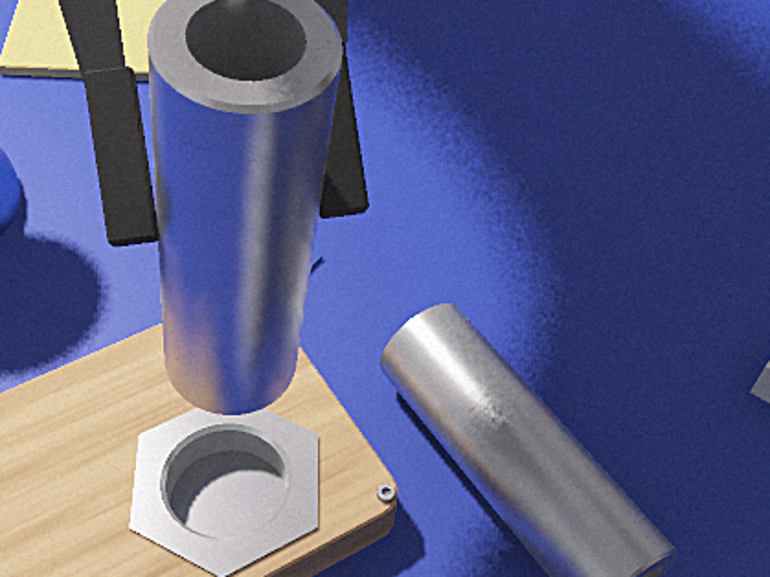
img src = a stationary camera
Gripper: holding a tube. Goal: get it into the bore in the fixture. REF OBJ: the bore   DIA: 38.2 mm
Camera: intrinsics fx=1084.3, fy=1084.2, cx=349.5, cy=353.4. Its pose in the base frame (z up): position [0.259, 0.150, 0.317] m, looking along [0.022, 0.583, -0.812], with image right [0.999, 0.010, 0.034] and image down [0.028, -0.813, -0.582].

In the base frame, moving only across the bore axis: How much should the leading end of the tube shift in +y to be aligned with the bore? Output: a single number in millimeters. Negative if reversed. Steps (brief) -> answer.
Move right ≈ -5.0 mm, along [0.99, 0.16, 0.00]
Move away from the camera ≈ 2.1 mm, along [-0.16, 0.99, 0.00]
y: -5.0 × 0.16 + 2.1 × 0.99 = 1.3 mm
Answer: +1.3

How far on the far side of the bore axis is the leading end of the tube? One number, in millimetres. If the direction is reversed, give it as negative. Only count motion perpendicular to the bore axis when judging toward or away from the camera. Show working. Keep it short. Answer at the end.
Tip at [231, 357], bore at [226, 479]
Gap along the axis ≈ 67.9 mm
Pushed straight in, it lands at [243, 483]
Its miss has a component of 5.8 px toward the camera
Scale that way ≈ 2.82 px/mm
Offset = 5.8 / 2.82 = 2.1 mm
Answer: -2.1

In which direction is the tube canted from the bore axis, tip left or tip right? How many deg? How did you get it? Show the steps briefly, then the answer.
Tip at [231, 357]
50 mm back along its center line: [236, 240]
If it were straight, that would be at [218, 227]
The difference has a component of 16.2 px right
At about 4.52 px/mm, that's 16.2 / 4.52 = 3.6 mm
Its upper end leans asin(3.6 / 50) = 4° that way, so its tip points left
Answer: Left, 4°

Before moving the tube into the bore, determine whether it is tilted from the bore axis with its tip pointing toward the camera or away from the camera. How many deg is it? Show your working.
If it were straight, the tube would be seen about 36° from end-on
It's seen about 31° from end-on
Its upper end leans 36 - 31 = 5° toward the camera, so its tip points away from the camera
Answer: Away, 5°

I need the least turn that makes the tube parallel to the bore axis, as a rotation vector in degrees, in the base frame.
[-4, -5, 0]

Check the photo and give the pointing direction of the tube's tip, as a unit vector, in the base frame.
[-0.08, 0.07, -0.99]

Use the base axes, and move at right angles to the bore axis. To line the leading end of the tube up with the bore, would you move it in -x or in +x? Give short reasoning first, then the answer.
Move right ≈ -5.0 mm, along [0.99, 0.16, 0.00]
Move away from the camera ≈ 2.1 mm, along [-0.16, 0.99, 0.00]
x: -5.0 × 0.99 + 2.1 × -0.16 = -5.3 mm
Answer: -x

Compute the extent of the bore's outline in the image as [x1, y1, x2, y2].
[165, 428, 287, 534]

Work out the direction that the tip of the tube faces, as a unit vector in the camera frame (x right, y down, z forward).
[-0.12, 0.52, 0.85]
